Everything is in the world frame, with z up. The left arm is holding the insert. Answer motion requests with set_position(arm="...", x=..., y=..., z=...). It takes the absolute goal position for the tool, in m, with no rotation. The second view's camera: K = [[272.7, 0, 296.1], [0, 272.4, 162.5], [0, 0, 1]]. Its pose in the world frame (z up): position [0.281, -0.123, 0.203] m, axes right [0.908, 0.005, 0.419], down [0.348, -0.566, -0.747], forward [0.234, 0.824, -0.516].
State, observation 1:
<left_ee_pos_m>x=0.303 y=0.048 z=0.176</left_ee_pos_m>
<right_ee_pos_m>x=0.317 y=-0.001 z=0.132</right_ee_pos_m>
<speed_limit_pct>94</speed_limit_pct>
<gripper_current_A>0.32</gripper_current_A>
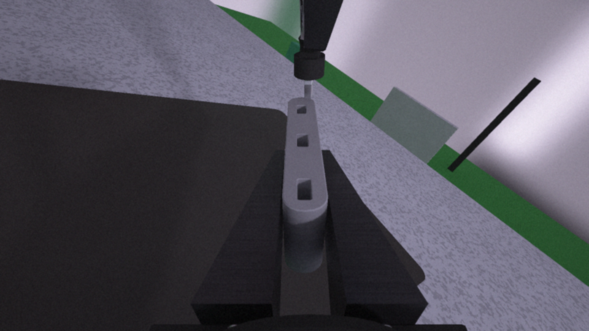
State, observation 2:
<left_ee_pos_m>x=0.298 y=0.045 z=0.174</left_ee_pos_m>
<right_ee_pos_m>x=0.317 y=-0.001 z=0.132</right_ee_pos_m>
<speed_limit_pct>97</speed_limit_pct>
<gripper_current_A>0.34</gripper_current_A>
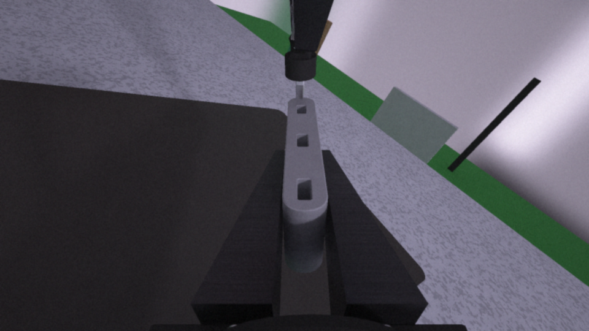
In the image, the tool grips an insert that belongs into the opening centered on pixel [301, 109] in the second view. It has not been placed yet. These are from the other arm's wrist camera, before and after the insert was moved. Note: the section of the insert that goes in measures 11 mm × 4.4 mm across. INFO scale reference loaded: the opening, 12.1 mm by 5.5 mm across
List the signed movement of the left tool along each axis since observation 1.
x=-0.005 y=-0.003 z=-0.002
